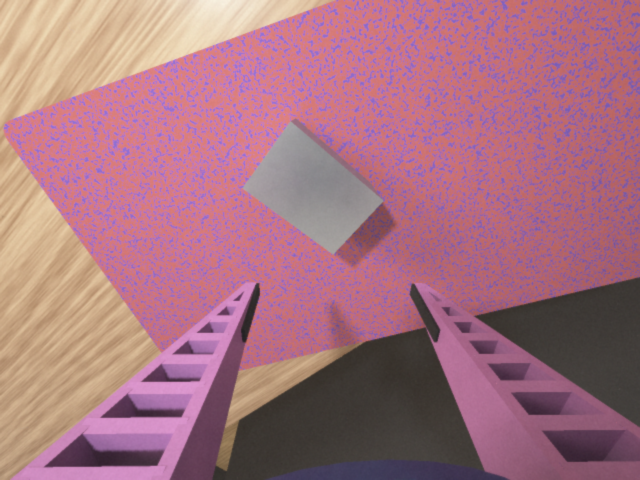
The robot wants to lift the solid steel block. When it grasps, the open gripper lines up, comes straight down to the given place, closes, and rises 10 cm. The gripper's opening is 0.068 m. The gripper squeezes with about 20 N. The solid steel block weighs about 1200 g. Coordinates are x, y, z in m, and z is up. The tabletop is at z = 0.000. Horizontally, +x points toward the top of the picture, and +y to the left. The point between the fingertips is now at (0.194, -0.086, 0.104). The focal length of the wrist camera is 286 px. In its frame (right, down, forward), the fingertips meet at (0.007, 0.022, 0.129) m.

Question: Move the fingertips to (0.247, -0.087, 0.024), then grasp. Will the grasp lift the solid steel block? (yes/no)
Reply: no

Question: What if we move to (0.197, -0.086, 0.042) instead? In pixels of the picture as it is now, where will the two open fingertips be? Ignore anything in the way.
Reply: (276, 228) and (381, 229)

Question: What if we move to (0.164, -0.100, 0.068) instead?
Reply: (297, 295) and (408, 295)
